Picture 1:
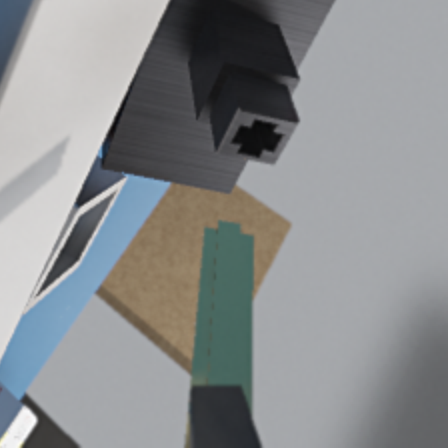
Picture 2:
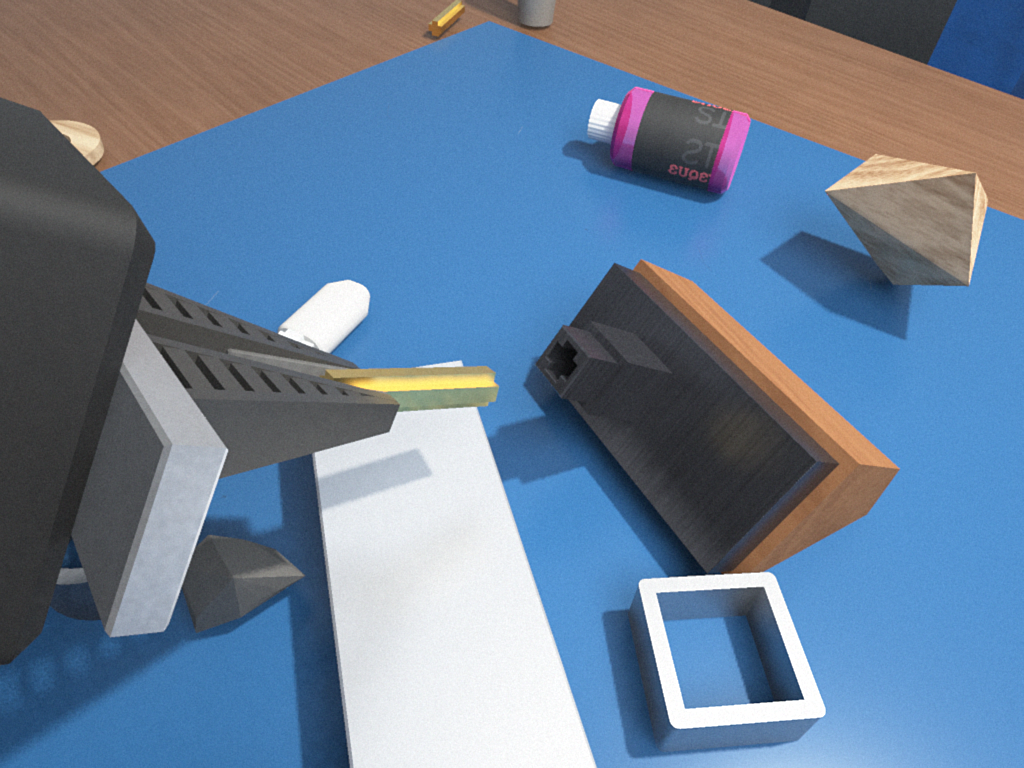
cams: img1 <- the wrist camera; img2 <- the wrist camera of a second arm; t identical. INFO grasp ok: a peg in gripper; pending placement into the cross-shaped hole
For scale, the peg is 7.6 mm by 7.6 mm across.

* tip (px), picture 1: (227, 238)
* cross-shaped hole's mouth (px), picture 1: (257, 139)
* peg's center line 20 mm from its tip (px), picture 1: (221, 370)
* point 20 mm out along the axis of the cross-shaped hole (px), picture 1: (282, 234)
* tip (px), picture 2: (487, 386)
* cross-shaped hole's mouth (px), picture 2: (561, 360)
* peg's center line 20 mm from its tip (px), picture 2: (403, 389)
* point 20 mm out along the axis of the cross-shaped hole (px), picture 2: (498, 346)
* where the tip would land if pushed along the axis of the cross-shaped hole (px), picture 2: (549, 396)
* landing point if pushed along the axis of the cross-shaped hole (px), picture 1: (211, 143)
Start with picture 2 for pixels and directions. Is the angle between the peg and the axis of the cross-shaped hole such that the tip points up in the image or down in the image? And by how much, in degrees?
up, 10 deg
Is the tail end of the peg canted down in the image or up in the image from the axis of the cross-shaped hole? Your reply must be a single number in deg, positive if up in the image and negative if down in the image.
-10
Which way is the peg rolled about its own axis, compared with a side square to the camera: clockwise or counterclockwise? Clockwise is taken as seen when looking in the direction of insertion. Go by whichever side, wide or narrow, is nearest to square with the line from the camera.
clockwise
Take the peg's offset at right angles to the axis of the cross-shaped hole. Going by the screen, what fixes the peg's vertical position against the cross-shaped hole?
Bring it higher
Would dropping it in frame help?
No
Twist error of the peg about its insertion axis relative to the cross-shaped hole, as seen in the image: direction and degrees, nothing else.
counterclockwise 16°
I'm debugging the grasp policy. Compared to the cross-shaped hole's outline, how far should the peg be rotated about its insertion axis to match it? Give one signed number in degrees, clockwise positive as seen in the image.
16°
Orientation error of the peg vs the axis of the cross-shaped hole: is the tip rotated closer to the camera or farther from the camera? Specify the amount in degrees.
closer, 6 deg
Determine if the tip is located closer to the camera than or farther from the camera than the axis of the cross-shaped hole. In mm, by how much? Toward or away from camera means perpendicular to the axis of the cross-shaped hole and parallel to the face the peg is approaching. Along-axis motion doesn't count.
farther, 1.3 mm
